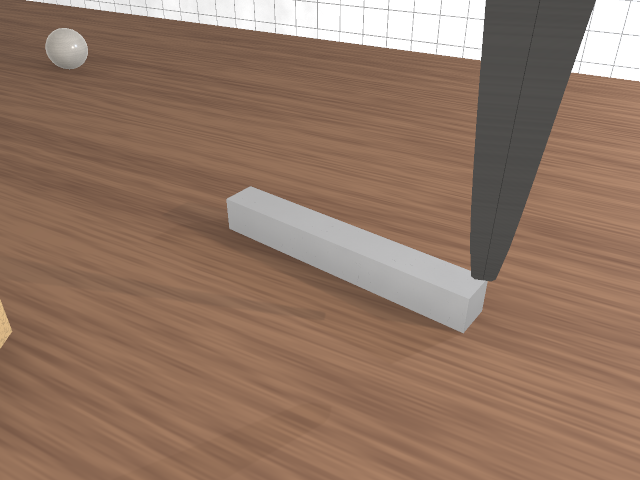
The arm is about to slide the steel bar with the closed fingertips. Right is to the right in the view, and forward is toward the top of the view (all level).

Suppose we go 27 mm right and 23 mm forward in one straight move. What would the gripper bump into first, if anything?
Nothing
